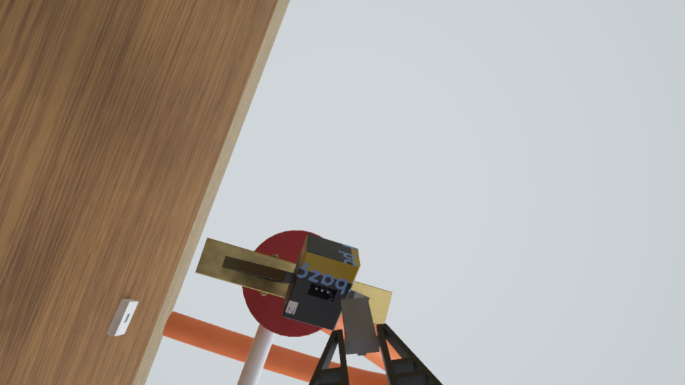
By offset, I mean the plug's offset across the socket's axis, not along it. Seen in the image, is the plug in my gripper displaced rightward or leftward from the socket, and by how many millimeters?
Rightward, 12.7 mm
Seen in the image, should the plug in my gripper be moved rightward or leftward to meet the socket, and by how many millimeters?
Leftward, 12.7 mm
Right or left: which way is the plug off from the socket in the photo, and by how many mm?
Right, 12.7 mm
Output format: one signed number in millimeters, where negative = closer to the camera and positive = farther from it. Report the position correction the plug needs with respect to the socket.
-2.0
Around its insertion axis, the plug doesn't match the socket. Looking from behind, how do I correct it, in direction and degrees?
Clockwise by 21°
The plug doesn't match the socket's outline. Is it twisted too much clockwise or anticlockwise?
anticlockwise
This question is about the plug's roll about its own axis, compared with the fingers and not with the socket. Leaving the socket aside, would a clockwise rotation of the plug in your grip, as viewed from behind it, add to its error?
Yes
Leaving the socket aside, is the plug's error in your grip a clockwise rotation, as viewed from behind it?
Yes
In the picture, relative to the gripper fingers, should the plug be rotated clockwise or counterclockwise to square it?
It should be rotated counterclockwise.
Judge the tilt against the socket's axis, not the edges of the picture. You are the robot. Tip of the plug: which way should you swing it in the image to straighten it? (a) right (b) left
a
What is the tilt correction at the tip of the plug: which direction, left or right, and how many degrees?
Right, 2°
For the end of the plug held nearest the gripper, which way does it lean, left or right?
right
